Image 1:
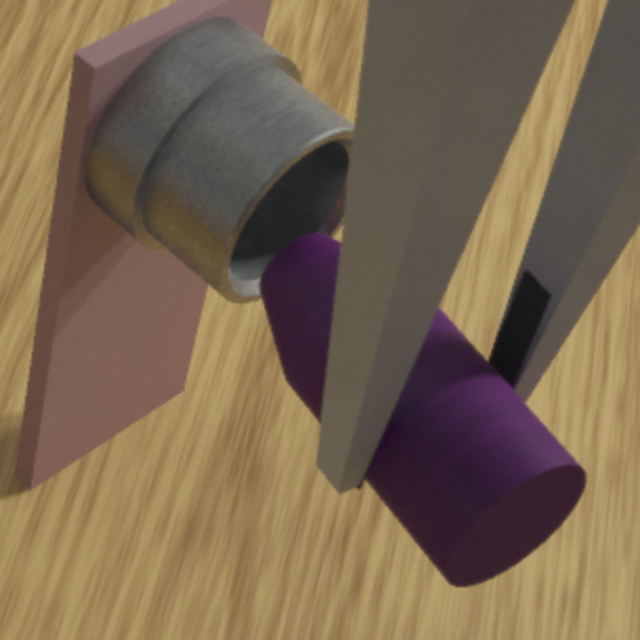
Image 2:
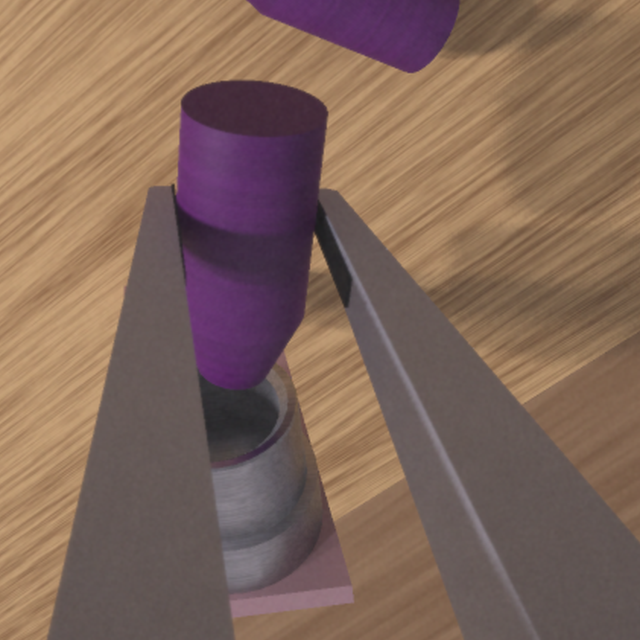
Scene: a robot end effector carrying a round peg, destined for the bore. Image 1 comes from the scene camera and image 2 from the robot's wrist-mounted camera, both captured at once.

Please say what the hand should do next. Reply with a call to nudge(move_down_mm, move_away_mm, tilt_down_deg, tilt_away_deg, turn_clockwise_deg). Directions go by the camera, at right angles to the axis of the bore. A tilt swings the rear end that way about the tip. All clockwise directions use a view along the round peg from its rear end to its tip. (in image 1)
nudge(-5.8, 1.7, -9, 7, 0)
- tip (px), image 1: (295, 266)
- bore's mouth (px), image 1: (297, 218)
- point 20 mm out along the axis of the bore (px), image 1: (394, 296)
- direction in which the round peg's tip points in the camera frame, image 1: [-0.52, -0.64, 0.56]
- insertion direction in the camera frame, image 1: [-0.68, -0.57, 0.47]
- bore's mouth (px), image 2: (208, 401)
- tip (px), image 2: (232, 365)
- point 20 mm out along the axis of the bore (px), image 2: (193, 315)
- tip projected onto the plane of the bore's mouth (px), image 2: (236, 388)
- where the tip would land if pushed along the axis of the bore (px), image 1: (269, 245)
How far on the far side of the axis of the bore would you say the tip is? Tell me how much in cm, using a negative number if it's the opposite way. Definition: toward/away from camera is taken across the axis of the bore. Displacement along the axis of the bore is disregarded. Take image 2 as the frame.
+0.25
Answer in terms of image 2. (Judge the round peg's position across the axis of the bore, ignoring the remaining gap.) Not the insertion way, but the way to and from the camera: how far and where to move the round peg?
2.5 mm closer to the camera
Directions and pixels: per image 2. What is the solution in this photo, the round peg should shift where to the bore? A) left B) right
A
